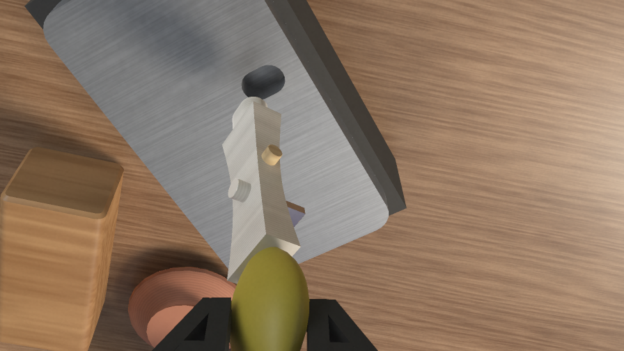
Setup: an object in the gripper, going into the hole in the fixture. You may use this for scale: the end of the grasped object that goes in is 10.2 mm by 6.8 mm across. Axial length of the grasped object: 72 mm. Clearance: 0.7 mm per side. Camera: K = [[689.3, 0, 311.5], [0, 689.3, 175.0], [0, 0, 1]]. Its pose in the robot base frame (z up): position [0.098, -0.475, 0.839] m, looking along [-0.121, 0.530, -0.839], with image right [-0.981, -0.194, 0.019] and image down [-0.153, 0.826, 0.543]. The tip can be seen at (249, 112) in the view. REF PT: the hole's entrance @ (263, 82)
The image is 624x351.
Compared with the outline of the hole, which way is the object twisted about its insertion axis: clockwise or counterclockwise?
It's twisted counterclockwise.
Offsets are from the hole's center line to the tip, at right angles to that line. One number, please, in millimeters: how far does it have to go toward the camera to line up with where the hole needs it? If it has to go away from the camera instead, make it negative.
+2.4 mm
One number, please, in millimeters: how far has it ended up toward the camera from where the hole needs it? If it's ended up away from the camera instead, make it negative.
-2.4 mm
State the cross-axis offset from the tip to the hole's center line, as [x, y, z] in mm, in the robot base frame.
[-2.4, -2.6, 0.0]
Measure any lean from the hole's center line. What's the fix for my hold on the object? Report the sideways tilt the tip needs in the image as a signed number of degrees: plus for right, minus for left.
7°
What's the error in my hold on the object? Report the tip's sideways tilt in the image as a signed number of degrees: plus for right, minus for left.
-7°
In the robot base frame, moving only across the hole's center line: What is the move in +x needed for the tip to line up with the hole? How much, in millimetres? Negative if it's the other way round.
-2.4
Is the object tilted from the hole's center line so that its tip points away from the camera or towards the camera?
Towards
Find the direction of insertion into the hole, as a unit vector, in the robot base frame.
[0.00, 0.00, -1.00]
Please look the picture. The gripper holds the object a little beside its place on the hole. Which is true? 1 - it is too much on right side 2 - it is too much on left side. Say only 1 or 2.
2
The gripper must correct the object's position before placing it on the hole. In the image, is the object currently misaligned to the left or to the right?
To the left
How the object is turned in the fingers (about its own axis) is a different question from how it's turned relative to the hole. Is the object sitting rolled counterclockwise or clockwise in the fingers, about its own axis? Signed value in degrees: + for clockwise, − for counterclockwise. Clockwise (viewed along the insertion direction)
32
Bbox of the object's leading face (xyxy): [233, 96, 266, 127]
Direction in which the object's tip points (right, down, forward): [-0.12, -0.66, 0.74]
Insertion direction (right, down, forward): [-0.02, -0.54, 0.84]
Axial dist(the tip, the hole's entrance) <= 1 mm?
No
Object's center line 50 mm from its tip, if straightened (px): (234, 241)
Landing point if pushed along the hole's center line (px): (252, 90)
